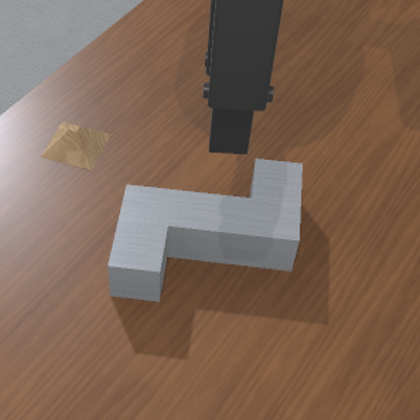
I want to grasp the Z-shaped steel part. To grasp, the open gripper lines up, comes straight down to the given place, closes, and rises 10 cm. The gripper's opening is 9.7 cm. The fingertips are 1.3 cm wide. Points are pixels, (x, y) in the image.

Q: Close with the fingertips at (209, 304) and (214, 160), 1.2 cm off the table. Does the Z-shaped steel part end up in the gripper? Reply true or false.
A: true
